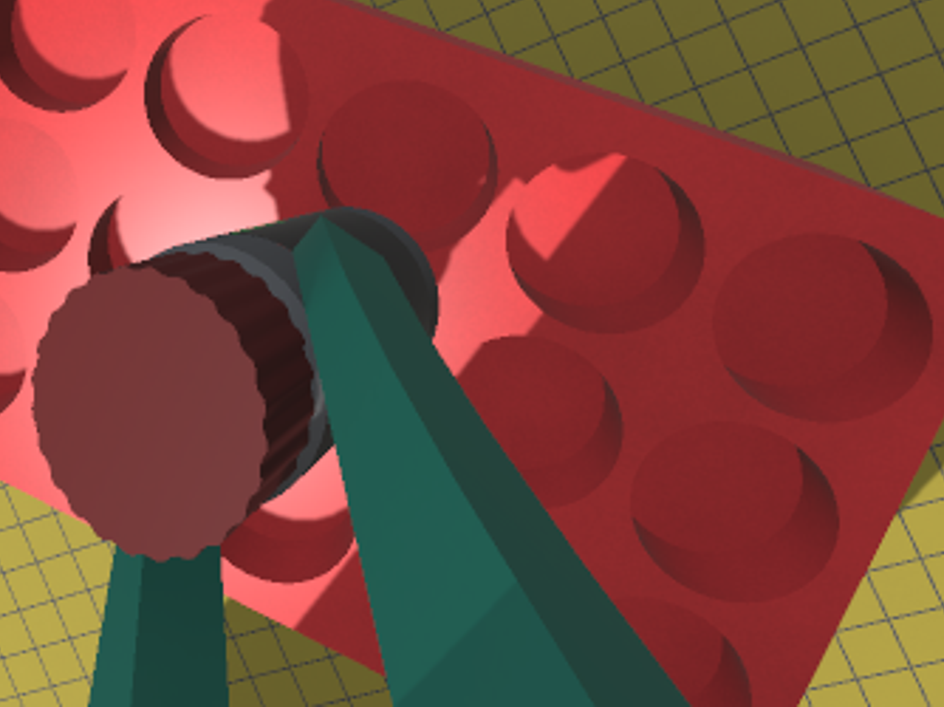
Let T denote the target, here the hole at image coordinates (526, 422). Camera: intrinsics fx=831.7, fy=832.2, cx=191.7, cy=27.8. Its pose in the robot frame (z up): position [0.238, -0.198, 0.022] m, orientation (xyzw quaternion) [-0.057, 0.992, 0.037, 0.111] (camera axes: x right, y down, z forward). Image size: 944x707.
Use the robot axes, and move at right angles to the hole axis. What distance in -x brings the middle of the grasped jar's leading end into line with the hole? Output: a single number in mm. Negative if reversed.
+31
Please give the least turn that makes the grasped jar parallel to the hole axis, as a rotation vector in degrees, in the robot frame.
[-8, -17, 0]
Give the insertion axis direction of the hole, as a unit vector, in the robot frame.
[0.00, 0.00, -1.00]
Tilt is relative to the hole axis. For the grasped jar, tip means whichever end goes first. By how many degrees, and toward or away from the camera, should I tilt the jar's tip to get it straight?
12 degrees, toward the camera.
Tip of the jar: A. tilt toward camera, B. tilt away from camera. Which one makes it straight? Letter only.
A
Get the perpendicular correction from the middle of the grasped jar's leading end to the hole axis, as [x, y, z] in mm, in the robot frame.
[-30.6, 19.9, 0.0]
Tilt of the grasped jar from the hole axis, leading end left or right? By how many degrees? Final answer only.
14° right
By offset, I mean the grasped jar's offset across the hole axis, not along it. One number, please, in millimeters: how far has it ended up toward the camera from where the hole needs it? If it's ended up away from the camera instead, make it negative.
+27 mm
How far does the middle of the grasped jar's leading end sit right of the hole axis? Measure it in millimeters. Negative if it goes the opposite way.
-24
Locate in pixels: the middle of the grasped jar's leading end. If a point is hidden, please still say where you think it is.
(356, 292)
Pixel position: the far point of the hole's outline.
(539, 509)
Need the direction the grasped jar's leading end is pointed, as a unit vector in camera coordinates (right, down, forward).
[0.48, 0.11, 0.87]
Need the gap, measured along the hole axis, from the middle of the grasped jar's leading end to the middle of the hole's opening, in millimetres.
8
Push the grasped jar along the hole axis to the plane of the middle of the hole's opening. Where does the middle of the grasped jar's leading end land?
(357, 275)
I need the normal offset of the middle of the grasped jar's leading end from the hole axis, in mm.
37
